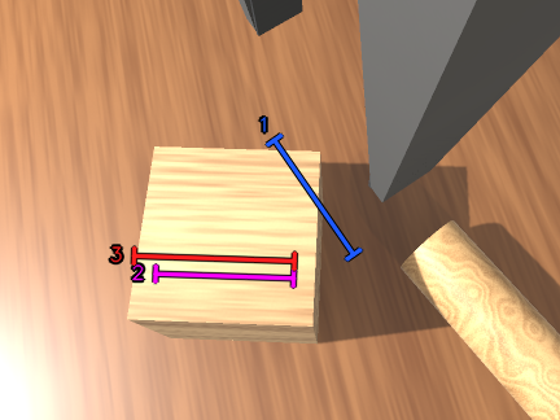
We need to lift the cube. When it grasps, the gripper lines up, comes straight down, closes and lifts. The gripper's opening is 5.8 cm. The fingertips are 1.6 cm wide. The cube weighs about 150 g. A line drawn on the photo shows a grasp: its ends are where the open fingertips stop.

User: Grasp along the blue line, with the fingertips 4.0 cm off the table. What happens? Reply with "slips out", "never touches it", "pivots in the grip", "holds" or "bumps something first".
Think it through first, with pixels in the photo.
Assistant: Open fingertips: (274, 140) and (353, 254)
Way in: clear.
The fingers overlap it by 2.3 cm from their tips.
They meet a corner or a slope.
That's too steep for friction to hold.
Answer: slips out
